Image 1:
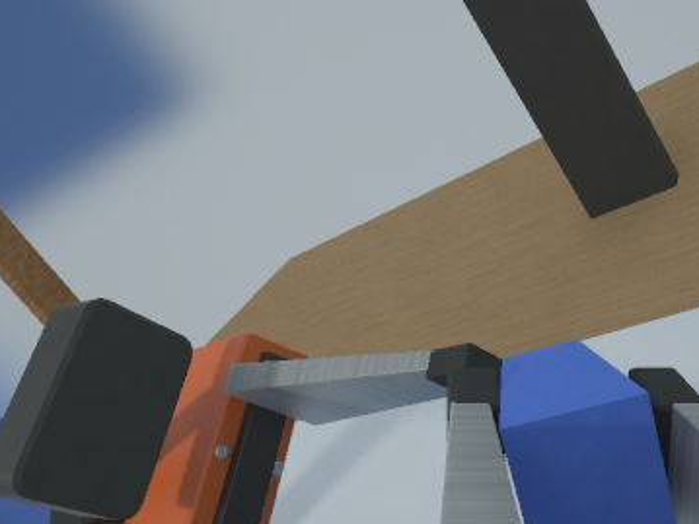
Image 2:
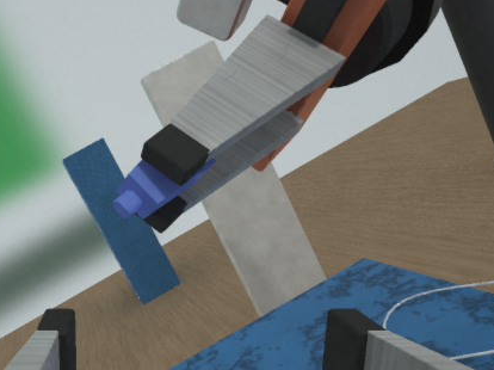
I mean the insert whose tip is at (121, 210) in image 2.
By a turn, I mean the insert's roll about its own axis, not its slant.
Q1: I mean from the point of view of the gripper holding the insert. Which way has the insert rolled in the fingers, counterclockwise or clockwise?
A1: counterclockwise
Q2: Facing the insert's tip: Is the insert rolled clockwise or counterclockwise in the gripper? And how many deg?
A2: clockwise, 15°
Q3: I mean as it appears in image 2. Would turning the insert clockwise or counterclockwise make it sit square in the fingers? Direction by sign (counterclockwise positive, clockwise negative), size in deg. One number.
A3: 15
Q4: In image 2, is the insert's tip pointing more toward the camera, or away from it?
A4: toward
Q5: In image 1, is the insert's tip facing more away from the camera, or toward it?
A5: away
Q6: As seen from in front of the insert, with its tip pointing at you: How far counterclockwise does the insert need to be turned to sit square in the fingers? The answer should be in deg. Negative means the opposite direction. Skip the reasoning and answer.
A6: 15
